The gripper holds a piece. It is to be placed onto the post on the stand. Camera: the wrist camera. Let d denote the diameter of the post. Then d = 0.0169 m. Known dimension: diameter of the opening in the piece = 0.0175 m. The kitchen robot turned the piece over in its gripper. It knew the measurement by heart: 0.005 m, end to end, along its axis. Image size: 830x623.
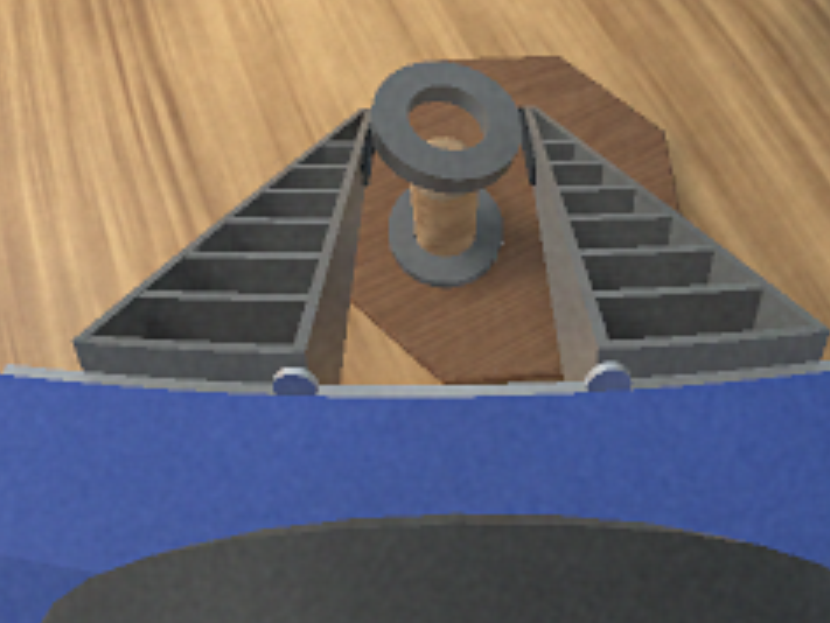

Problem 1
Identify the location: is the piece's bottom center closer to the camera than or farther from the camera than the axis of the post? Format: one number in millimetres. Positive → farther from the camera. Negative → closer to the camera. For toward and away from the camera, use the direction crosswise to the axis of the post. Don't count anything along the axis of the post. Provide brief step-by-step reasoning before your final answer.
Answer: Bottom at (443, 132), post at (443, 165)
Gap along the axis ≈ 18.0 mm
Pushed straight on, it lands at (444, 170)
Its miss has a component of 5.1 px closer to the camera
Scale that way ≈ 3.81 px/mm
Offset = 5.1 / 3.81 = 1.3 mm
So: -1.3
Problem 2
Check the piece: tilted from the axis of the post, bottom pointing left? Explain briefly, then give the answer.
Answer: Bottom at (443, 132)
10 mm back along its center line: (453, 102)
If it were straight, that would be at (443, 108)
The difference has a component of 10.3 px right
At about 4.9 px/mm, that's 10.3 / 4.9 = 2.1 mm
Its back end leans asin(2.1 / 10) = 12° that way, so its bottom points left
So: yes
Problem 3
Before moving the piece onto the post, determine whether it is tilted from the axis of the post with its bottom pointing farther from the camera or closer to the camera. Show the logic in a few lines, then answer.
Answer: Bottom at (443, 132)
10 mm back along its center line: (453, 102)
If it were straight, that would be at (443, 108)
The difference has a component of 7.3 px farther from the camera
At about 4.2 px/mm, that's 7.3 / 4.2 = 1.7 mm
Its back end leans asin(1.7 / 10) = 10° that way, so its bottom points closer to the camera
So: closer
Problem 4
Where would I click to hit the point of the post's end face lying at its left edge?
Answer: (415, 165)
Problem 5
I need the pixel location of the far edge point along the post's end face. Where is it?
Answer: (443, 140)
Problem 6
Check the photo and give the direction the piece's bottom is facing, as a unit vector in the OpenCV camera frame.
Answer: [-0.23, 0.63, 0.74]
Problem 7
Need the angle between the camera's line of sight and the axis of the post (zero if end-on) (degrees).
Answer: 27 deg
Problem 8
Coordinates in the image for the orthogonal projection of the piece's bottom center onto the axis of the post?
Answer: (443, 127)
